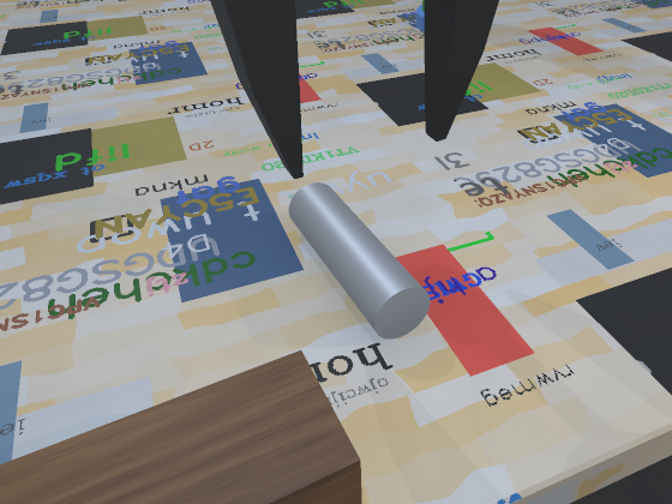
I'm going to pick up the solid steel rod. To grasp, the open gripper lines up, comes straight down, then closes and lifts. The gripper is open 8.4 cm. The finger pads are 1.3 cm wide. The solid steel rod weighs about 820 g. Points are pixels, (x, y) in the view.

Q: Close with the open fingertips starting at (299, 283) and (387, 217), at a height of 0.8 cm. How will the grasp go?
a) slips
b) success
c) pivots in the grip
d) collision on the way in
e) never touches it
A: c
